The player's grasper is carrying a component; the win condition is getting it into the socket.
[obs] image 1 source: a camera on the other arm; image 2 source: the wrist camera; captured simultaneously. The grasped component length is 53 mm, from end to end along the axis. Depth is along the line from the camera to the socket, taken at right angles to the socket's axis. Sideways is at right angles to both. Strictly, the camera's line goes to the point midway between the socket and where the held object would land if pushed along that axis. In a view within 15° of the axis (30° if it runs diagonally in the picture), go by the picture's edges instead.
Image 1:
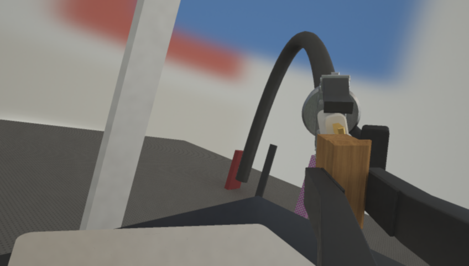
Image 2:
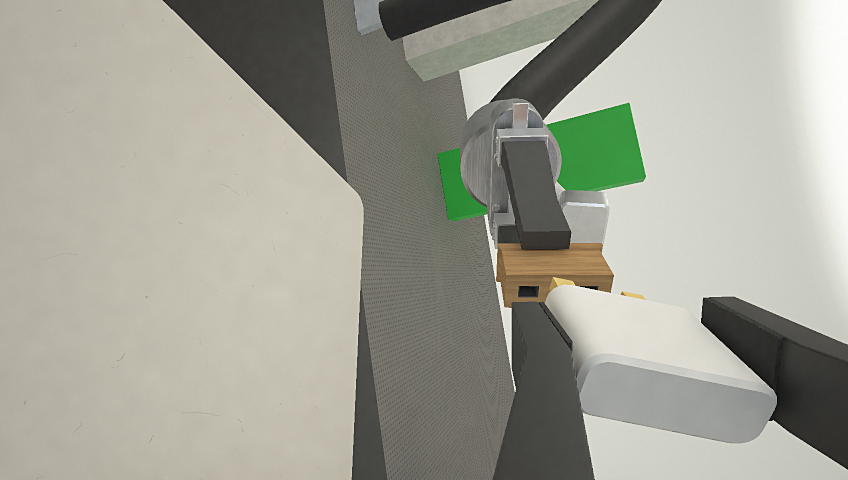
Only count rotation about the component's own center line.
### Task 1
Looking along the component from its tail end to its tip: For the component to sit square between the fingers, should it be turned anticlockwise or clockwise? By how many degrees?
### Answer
anticlockwise, 13 degrees
